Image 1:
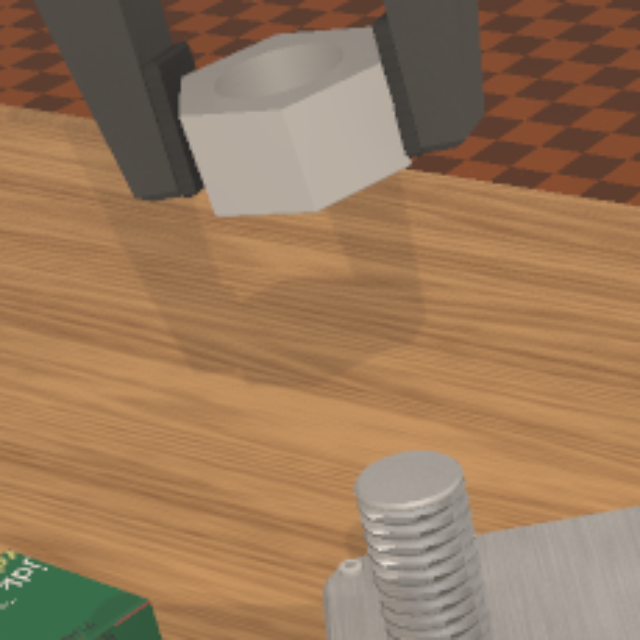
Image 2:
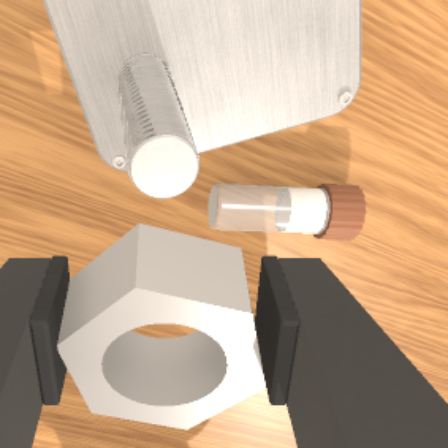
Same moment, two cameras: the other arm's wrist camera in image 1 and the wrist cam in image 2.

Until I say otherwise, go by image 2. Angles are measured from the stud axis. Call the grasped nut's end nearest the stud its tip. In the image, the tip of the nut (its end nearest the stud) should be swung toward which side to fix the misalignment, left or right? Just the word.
left
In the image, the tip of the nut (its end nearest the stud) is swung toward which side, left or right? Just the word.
right
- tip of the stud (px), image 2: [164, 168]
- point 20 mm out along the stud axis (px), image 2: [176, 221]
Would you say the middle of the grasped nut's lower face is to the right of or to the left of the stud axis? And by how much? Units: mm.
left, 4.6 mm
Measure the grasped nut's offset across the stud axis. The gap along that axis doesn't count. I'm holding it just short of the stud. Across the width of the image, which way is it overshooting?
To the left.
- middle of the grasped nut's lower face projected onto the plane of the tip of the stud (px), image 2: [140, 159]
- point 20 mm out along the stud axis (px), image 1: [382, 349]
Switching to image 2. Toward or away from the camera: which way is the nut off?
Toward the camera
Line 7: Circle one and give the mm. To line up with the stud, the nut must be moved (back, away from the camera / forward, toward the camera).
Back, away from the camera, 3.3 mm
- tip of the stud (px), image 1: [408, 476]
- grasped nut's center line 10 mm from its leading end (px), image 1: [288, 97]
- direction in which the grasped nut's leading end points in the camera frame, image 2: [0.00, -0.67, 0.74]
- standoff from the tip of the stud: 44.6 mm
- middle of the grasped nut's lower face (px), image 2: [164, 300]
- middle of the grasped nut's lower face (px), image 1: [312, 171]
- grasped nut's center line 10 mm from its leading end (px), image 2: [164, 348]
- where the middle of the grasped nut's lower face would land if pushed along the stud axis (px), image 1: [376, 469]
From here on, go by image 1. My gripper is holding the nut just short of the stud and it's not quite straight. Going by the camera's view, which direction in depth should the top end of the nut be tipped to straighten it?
Toward the camera
